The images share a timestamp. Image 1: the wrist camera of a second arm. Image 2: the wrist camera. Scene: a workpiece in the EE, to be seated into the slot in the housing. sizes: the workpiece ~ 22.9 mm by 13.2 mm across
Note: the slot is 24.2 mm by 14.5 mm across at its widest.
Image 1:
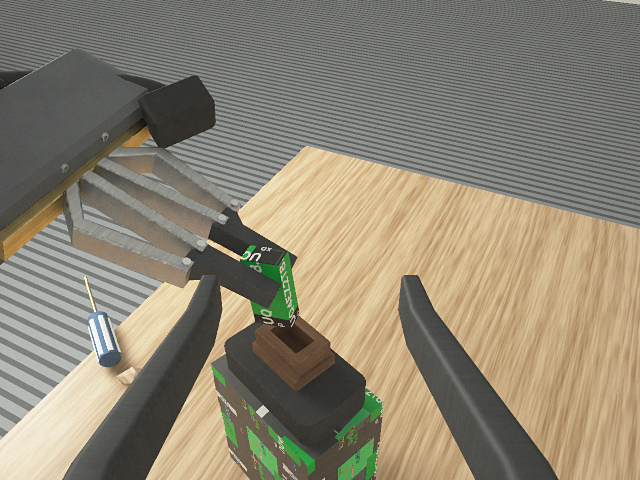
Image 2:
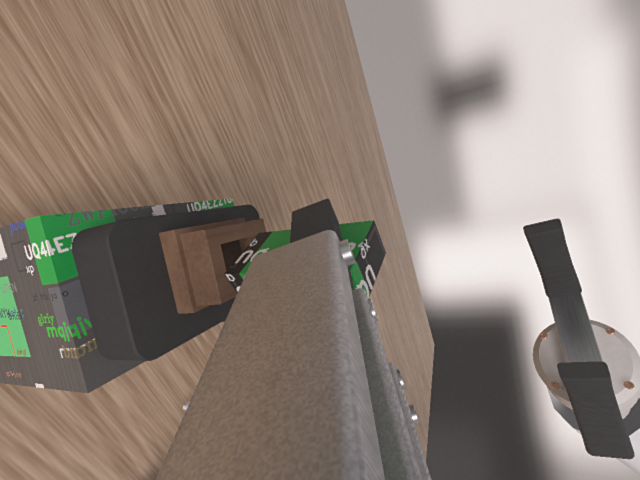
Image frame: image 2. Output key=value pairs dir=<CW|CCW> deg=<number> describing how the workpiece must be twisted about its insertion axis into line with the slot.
dir=CW deg=27.7
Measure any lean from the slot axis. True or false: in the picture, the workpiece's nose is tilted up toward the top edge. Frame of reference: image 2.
True
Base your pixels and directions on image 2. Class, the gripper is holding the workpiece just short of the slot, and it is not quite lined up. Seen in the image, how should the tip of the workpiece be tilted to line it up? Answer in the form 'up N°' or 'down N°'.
down 3.2°
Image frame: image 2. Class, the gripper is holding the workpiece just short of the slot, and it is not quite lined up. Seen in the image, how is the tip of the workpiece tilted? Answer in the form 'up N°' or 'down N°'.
up 3.2°
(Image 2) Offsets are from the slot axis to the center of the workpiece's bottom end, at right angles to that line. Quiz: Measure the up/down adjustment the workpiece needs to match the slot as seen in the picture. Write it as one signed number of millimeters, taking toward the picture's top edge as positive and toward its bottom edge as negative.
+4 mm
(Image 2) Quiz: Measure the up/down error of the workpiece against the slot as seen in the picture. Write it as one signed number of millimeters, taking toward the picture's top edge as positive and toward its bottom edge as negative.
-4 mm
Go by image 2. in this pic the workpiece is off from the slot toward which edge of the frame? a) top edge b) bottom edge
b
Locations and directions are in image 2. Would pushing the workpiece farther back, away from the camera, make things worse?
No
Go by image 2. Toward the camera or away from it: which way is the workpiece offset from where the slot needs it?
Toward
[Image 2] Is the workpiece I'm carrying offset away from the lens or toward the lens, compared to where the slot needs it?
It's offset toward the lens.
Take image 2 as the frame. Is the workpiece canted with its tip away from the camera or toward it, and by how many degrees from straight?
Tip away from the camera, 5.6°
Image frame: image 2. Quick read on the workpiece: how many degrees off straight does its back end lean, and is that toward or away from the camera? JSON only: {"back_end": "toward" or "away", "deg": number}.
{"back_end": "toward", "deg": 5.6}
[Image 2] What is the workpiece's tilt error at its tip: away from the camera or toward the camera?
The tip is off by 5.6° away from the camera.
